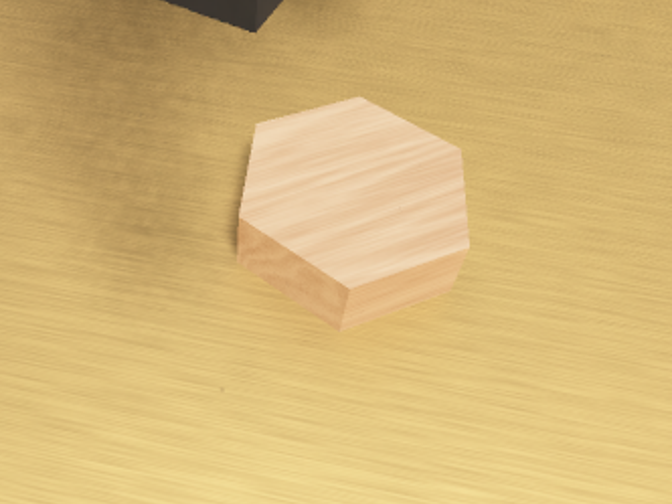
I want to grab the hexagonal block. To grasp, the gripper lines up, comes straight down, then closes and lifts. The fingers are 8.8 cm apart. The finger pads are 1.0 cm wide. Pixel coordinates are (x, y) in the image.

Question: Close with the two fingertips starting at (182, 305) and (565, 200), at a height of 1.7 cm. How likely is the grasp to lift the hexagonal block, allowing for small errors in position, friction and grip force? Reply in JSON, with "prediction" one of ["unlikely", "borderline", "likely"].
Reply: {"prediction": "borderline"}
